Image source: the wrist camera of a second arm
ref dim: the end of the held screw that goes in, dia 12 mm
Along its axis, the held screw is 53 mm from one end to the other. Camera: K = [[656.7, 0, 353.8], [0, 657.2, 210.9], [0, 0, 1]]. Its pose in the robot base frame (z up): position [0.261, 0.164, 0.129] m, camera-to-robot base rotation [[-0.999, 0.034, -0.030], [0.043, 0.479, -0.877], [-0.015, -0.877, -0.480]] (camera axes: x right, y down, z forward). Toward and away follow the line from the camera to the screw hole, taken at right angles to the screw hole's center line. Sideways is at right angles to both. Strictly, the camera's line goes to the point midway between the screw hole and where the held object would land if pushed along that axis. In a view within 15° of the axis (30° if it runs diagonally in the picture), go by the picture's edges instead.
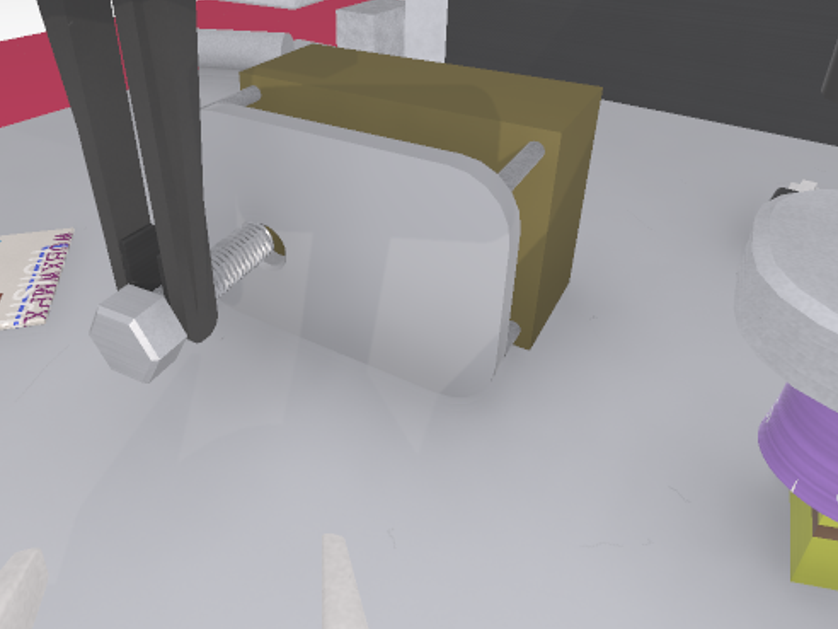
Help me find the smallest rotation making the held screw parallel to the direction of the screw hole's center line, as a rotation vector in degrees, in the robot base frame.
[0, 0, -4]
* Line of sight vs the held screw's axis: 47°
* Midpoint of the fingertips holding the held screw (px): [171, 323]
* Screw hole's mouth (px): [264, 247]
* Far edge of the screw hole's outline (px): [253, 255]
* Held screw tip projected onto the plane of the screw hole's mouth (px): [260, 236]
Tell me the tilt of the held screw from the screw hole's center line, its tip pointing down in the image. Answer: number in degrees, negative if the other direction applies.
-3
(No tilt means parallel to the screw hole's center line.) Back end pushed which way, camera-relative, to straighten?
Away from the camera.
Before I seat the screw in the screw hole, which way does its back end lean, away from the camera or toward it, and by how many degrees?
Toward the camera, by 3 degrees.
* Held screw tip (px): [257, 238]
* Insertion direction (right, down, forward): [0.53, -0.41, 0.74]
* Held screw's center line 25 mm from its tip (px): [201, 283]
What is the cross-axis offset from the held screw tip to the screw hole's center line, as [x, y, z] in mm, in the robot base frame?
[-1.1, 0.7, -3.1]
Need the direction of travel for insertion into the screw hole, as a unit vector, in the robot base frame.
[-0.57, -0.82, 0.00]
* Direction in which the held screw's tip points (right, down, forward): [0.47, -0.43, 0.77]
